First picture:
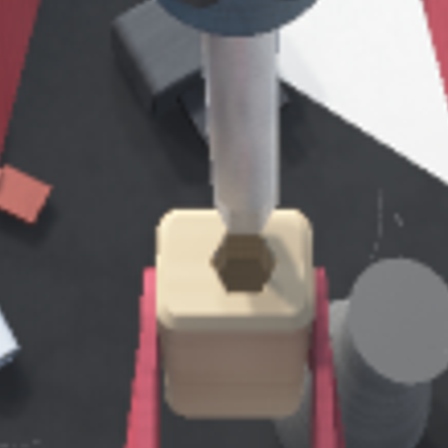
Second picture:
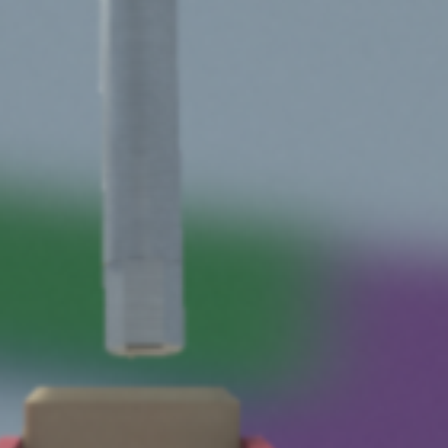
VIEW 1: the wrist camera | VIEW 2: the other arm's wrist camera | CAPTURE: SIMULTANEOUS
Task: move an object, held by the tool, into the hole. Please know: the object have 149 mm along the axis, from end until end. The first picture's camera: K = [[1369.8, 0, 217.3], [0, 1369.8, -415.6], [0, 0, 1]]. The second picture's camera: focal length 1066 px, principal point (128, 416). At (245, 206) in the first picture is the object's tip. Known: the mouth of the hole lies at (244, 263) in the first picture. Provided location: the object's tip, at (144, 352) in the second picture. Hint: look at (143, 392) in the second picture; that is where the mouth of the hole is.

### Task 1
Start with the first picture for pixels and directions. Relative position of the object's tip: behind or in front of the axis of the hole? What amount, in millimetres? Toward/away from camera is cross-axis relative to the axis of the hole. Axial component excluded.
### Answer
6.1 mm behind

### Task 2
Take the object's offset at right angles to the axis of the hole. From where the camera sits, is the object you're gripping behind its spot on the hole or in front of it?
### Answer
Behind

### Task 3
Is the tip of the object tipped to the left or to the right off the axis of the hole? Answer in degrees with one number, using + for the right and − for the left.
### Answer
+1

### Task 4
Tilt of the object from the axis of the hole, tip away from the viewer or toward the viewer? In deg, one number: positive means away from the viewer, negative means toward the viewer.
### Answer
0
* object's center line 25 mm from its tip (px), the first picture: (243, 133)
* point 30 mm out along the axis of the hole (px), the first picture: (245, 181)
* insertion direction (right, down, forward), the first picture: [0.01, 0.70, 0.72]
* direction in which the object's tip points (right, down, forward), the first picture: [0.03, 0.70, 0.72]
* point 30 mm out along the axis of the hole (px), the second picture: (143, 117)
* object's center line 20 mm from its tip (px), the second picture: (141, 178)
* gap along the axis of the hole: 4.9 mm
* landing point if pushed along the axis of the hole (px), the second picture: (144, 396)
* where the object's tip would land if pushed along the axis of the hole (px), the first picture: (245, 218)

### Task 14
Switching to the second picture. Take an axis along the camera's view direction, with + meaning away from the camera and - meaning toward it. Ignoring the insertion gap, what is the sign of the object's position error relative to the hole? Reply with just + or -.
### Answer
+

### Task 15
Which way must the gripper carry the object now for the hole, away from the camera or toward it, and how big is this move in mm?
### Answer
Toward the camera, 6.1 mm.
